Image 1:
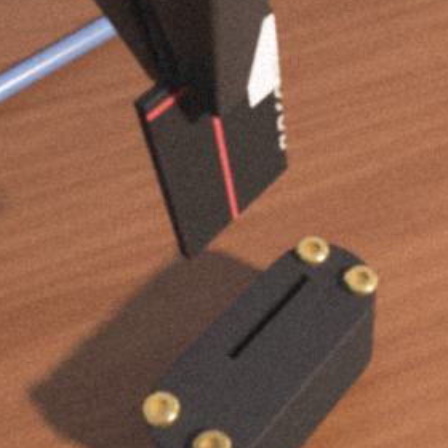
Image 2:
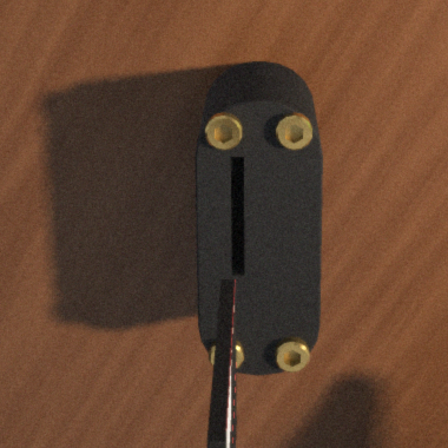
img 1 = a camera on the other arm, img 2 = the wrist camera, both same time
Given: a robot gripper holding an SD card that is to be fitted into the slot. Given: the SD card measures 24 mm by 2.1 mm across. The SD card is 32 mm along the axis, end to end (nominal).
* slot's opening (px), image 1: [269, 314]
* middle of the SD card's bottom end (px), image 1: [236, 210]
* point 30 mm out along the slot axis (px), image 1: [253, 223]
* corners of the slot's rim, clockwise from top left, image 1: [301, 272], [310, 278], [234, 359], [224, 353]
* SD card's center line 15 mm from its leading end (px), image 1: [224, 145]
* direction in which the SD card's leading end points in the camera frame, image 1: [0.00, 0.53, 0.85]
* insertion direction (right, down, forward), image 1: [0.00, 0.53, 0.85]
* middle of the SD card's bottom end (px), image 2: [229, 352]
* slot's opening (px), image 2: [237, 217]
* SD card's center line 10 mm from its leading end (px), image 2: [226, 399]
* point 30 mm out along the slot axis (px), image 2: [232, 309]
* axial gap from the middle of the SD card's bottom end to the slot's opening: 36.2 mm
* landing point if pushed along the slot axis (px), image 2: [236, 231]
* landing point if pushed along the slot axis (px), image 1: [258, 324]
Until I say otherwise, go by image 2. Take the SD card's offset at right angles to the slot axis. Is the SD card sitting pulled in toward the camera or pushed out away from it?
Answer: Pushed out away from the camera, 3.0 mm.
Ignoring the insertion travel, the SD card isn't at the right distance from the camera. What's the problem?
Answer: It's too far from the camera.
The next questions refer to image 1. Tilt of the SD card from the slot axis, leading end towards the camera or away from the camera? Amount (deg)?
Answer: 0.0°
